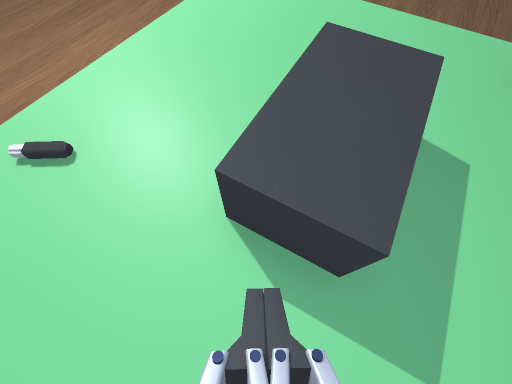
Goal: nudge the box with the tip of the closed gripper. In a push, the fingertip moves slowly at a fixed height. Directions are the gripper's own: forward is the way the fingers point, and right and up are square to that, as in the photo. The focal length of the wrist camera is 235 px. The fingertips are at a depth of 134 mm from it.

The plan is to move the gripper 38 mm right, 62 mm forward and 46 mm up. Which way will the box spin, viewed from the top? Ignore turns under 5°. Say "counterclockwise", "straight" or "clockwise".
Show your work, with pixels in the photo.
The push goes from (262, 302) to (312, 184).
In the photo, it goes mostly up.
The center of mass is at (332, 138). Projected to the push's height, it's at (338, 125).
The push's line passes through the center of mass.
Pushing up, through the center of mass, slides it with almost no turn.
Answer: straight
